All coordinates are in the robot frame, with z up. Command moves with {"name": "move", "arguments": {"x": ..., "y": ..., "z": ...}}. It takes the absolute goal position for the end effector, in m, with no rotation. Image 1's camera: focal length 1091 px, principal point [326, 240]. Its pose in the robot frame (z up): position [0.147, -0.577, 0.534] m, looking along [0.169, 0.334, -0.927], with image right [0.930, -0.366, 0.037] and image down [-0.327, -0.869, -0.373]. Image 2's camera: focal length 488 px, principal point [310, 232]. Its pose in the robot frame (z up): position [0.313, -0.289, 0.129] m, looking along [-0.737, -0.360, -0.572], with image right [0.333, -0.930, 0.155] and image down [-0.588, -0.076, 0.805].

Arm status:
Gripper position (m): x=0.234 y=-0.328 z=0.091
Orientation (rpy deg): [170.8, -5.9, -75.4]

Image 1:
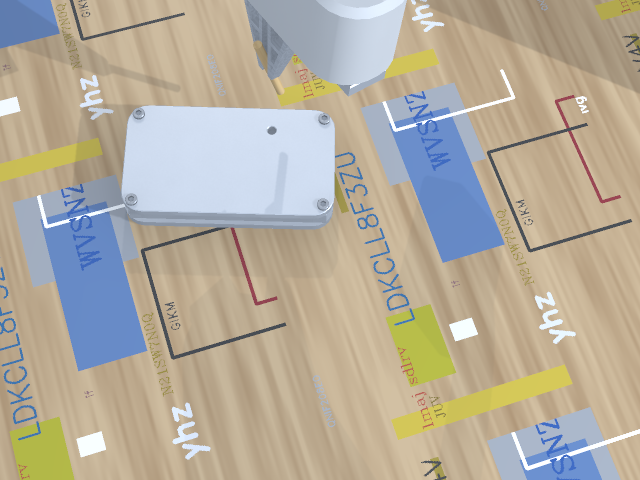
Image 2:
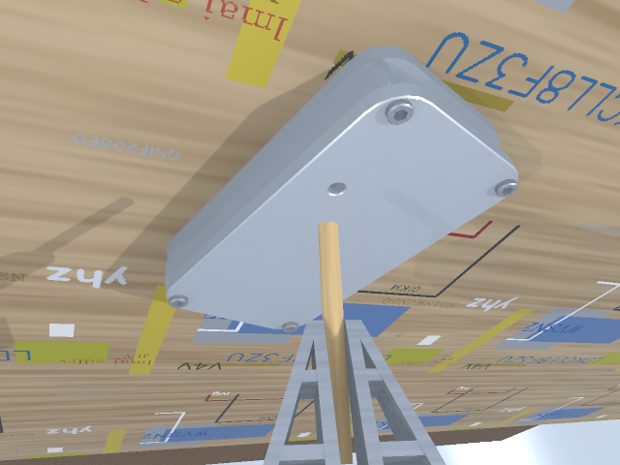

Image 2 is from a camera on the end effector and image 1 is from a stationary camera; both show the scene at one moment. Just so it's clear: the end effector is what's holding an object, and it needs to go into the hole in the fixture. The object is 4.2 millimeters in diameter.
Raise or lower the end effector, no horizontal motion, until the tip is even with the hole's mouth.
{"name": "move", "arguments": {"x": 0.234, "y": -0.328, "z": 0.072}}
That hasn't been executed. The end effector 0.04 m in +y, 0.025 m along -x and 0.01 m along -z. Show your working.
Now at x=0.234 y=-0.328 z=0.091
Move by x=-0.025 y=0.040 z=-0.010
x: 0.234 - 0.025 = 0.209
y: -0.328 + 0.040 = -0.288
z: 0.091 - 0.010 = 0.081
Answer: {"name": "move", "arguments": {"x": 0.209, "y": -0.288, "z": 0.081}}
